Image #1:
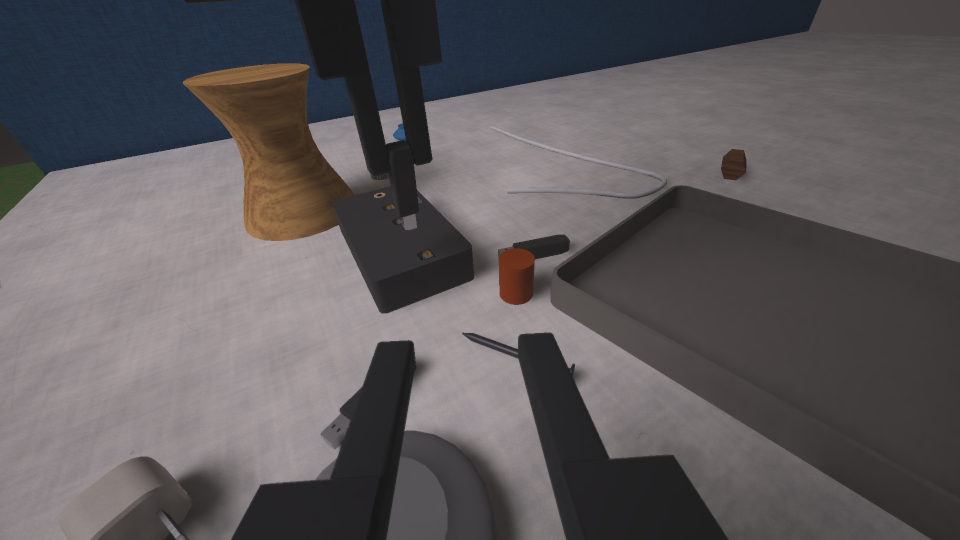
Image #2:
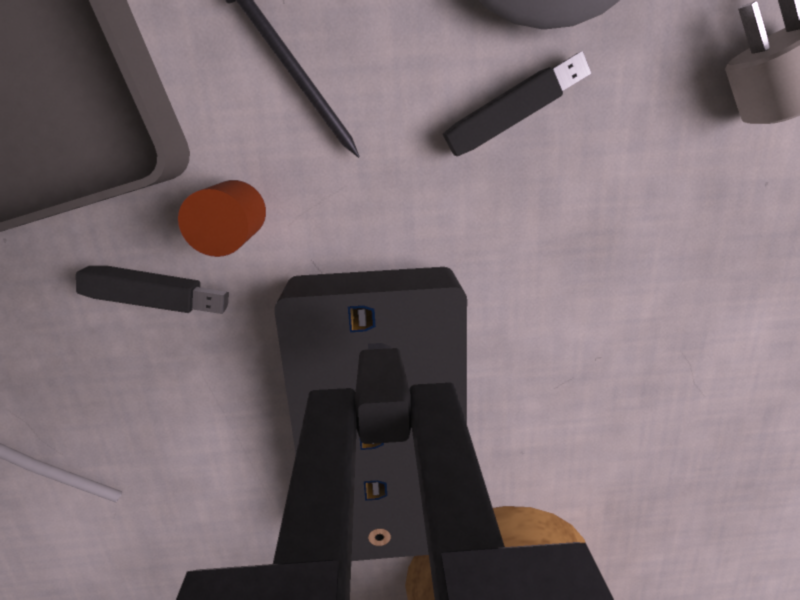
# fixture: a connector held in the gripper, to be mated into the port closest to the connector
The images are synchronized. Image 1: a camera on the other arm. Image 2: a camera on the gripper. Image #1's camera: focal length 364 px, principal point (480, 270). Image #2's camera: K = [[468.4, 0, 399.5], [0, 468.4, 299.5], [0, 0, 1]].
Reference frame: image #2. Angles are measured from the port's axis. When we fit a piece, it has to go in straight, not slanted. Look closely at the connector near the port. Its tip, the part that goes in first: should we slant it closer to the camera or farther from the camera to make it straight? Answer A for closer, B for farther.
A
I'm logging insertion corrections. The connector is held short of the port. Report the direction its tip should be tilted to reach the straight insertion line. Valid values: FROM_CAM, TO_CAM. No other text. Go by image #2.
TO_CAM
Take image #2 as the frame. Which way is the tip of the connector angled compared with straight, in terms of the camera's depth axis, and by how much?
Away from the camera, 11°
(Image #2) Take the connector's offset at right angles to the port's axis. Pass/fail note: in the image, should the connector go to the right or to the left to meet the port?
To the left
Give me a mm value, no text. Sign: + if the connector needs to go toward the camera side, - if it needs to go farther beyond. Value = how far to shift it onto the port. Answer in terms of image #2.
3.6
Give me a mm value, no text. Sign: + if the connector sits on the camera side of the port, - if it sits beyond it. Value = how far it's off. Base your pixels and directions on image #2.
-3.6
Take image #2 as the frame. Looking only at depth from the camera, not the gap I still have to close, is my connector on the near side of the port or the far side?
It's on the far side.
